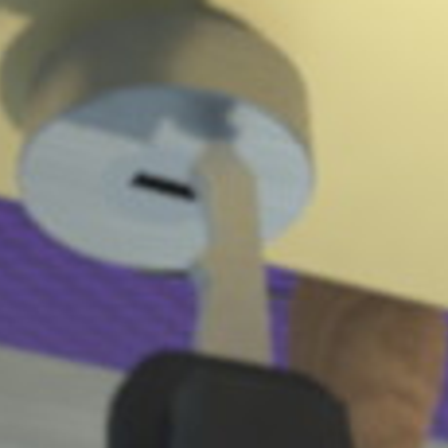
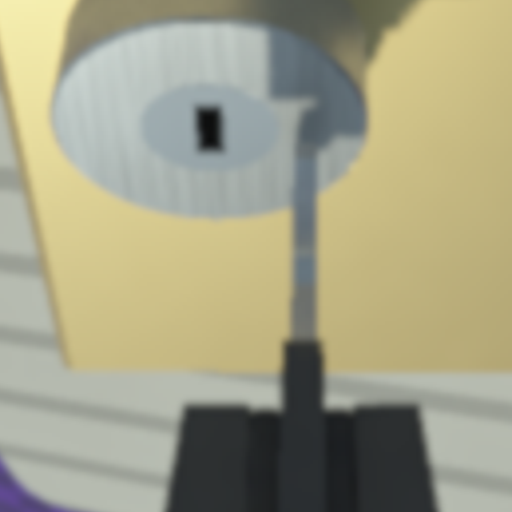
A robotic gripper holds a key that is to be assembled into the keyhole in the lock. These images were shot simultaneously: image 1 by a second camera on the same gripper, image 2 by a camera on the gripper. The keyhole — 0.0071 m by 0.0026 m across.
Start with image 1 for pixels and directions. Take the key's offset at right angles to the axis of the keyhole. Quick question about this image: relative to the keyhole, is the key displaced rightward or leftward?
It's displaced rightward.

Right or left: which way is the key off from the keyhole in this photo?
It's off to the right.

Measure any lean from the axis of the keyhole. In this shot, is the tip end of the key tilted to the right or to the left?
It's tilted to the left.

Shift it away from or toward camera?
Away

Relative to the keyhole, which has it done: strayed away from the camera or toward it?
toward

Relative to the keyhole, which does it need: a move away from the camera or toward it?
away
